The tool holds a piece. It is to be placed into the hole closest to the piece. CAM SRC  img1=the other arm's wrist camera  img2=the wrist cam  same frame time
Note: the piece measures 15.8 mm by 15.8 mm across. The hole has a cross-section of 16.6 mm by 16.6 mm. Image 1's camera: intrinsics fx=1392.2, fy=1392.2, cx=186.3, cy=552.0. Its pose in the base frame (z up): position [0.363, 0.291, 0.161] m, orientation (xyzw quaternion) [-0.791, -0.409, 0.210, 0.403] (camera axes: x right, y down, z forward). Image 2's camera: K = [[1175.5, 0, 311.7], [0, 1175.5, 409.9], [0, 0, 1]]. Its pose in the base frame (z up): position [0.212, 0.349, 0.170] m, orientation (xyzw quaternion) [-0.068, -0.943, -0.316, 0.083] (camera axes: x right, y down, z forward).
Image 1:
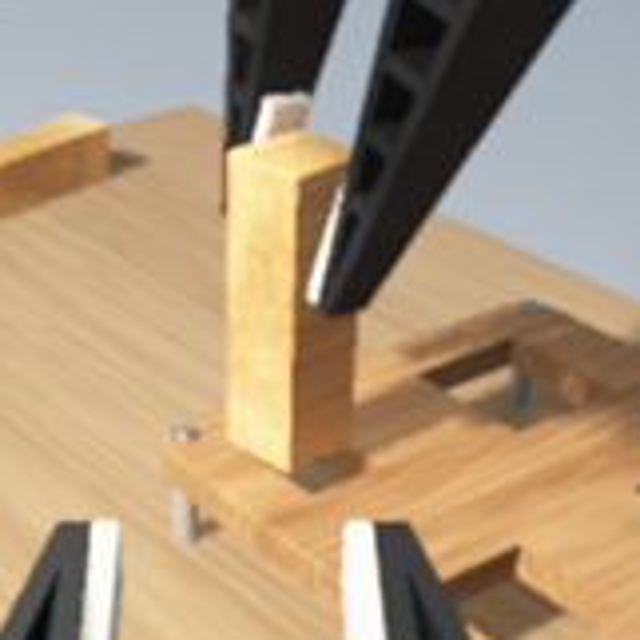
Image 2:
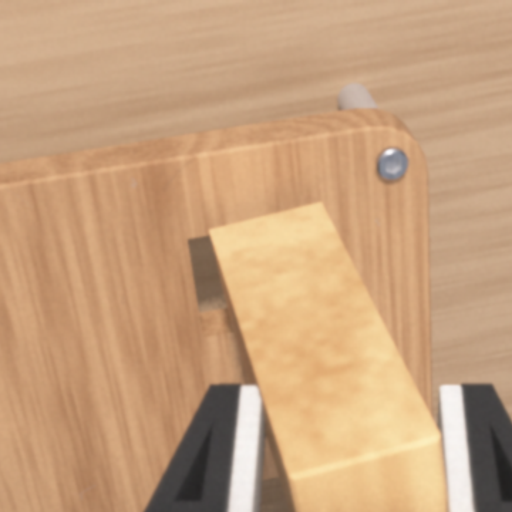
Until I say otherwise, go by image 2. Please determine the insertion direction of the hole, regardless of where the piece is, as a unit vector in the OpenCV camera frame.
[-0.20, -0.58, 0.79]
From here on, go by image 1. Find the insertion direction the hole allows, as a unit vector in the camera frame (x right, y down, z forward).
[0.00, 0.81, 0.59]
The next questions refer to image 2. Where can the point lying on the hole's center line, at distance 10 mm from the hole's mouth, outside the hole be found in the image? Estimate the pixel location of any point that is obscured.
[263, 316]
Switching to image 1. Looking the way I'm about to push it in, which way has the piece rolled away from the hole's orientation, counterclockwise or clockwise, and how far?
Counterclockwise, 5°.
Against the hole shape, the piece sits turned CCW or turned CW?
CCW
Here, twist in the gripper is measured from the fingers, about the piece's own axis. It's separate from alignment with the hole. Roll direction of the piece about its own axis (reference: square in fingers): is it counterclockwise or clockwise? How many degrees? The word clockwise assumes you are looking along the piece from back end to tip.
counterclockwise, 8 deg
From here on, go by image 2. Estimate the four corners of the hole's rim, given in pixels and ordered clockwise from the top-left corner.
[187, 238], [303, 219], [312, 318], [202, 337]
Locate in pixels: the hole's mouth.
[252, 280]
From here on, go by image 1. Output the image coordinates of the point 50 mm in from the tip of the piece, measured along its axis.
[297, 178]
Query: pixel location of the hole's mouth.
[317, 461]
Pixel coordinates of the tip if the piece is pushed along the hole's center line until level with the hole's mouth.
[289, 461]
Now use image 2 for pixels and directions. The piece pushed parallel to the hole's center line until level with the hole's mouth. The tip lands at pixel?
[270, 250]
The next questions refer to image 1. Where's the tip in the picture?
[290, 443]
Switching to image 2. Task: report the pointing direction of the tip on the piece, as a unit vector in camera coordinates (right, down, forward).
[-0.22, -0.57, 0.79]
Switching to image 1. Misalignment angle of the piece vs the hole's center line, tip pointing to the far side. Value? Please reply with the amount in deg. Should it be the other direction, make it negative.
0
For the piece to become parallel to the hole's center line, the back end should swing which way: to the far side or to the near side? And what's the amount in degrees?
0 deg
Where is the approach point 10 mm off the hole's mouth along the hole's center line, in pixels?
[320, 414]
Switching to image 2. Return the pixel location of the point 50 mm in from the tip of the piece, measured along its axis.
[364, 487]
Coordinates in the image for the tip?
[274, 264]
